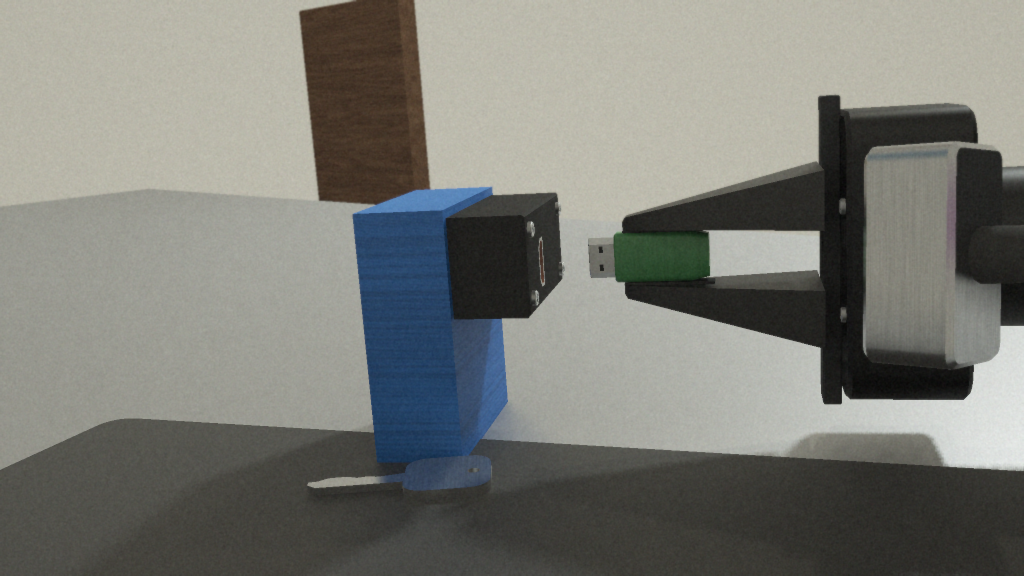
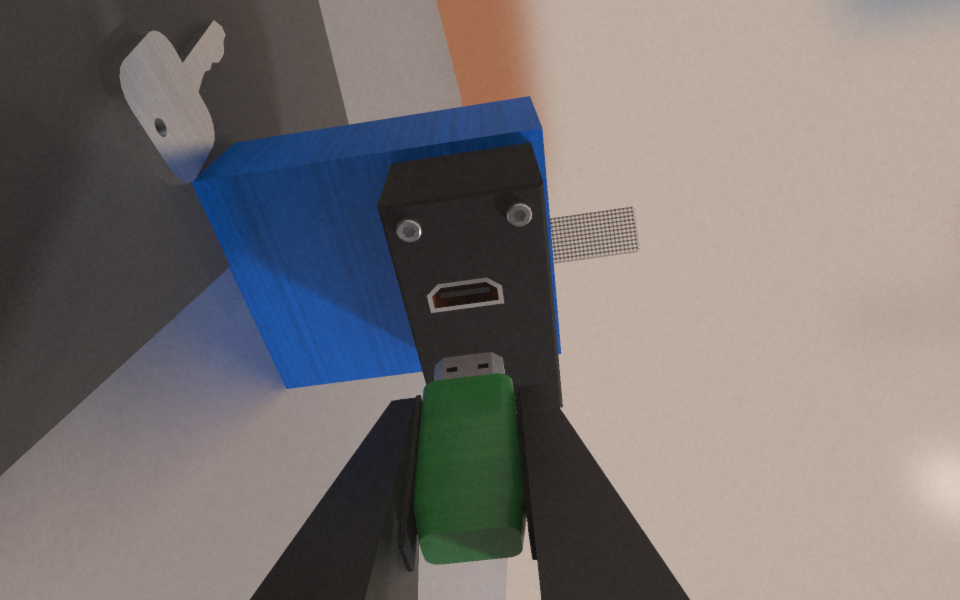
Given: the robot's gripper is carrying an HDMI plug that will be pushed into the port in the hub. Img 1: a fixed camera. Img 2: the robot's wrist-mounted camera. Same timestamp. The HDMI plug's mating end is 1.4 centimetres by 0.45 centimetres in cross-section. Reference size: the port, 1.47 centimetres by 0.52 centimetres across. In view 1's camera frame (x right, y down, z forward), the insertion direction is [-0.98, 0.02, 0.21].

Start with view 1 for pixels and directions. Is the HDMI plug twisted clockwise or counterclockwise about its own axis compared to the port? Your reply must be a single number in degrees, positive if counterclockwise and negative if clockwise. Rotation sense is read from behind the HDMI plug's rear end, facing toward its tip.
-1
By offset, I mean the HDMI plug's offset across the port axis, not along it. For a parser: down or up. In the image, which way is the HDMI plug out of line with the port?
up
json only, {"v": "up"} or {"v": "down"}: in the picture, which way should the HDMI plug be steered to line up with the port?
{"v": "down"}
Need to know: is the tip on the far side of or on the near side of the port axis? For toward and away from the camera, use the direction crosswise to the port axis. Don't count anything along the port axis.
far side
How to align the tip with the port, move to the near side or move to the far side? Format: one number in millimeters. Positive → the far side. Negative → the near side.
-6
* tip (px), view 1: x=589, y=258
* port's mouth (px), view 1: x=541, y=262
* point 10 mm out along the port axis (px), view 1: x=570, y=261
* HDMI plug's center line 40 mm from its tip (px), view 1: x=707, y=253
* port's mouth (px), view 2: x=464, y=294
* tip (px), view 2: x=468, y=362
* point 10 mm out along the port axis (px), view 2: x=464, y=320
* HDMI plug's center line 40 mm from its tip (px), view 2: x=471, y=541
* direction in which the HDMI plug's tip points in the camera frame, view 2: [-0.03, -0.56, 0.83]
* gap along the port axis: 16 mm
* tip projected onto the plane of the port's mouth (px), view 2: x=468, y=318
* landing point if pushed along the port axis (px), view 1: x=544, y=259
